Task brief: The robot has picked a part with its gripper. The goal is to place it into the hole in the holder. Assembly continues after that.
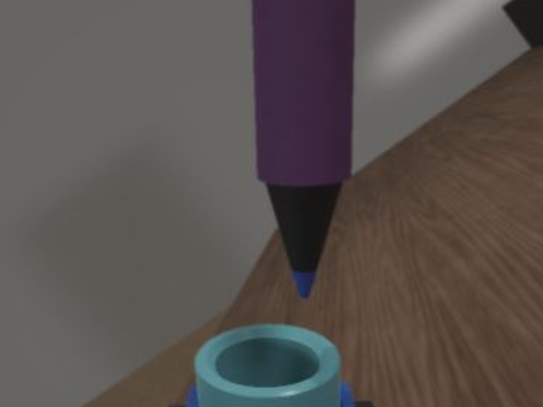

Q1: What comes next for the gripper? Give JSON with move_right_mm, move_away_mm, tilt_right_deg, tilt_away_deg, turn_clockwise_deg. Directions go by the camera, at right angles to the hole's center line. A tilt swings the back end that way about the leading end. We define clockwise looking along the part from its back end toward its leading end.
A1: {"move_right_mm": -7.2, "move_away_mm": -1.3, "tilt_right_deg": -1, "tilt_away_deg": 2, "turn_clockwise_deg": 0}
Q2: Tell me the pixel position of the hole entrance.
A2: x=266, y=354
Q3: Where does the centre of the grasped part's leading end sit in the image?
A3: x=304, y=296
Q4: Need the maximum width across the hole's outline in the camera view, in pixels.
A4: 106
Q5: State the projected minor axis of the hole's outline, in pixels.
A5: 51
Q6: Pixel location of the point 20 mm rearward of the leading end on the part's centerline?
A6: x=303, y=187
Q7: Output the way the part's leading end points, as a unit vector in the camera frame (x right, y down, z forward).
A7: [0.05, 0.96, 0.28]
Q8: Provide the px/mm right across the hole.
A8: 5.5
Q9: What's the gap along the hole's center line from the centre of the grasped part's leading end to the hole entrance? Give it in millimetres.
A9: 11 mm
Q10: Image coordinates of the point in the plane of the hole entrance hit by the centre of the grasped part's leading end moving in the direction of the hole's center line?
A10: x=305, y=350
